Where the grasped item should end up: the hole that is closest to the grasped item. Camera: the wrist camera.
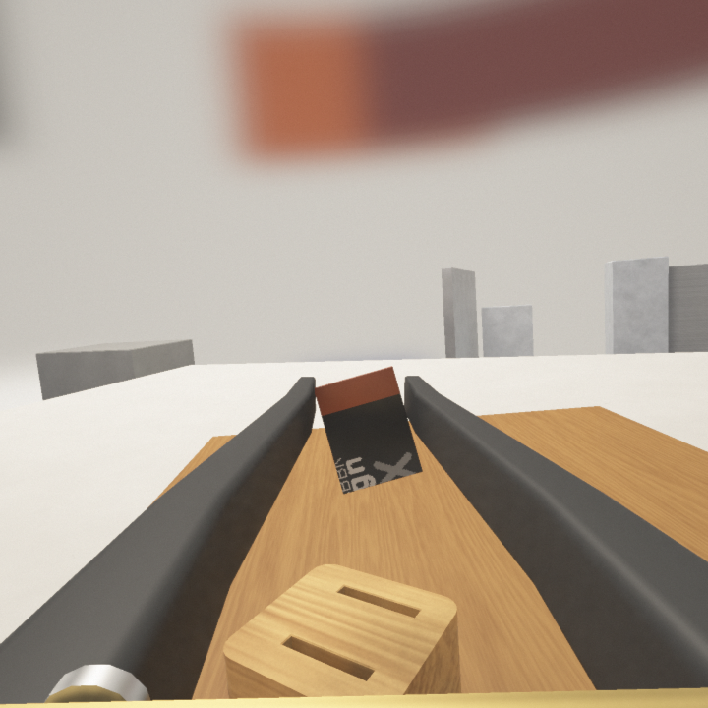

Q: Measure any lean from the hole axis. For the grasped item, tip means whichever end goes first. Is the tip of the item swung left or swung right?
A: It's swung right.
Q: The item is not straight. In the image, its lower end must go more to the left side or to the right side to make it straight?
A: left
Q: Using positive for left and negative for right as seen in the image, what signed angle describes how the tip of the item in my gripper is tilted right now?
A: -12°
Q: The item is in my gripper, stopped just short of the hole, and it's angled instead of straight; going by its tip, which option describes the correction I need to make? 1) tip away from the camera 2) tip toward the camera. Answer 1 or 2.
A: 1
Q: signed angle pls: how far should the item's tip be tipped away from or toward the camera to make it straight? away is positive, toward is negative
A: +7°
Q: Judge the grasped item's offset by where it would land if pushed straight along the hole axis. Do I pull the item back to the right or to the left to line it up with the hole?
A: left
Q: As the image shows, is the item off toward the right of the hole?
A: Yes
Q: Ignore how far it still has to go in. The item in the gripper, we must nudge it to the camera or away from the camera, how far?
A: To the camera, 5.9 mm.
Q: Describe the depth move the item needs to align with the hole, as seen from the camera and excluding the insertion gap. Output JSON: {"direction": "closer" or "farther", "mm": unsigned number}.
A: {"direction": "closer", "mm": 5.9}
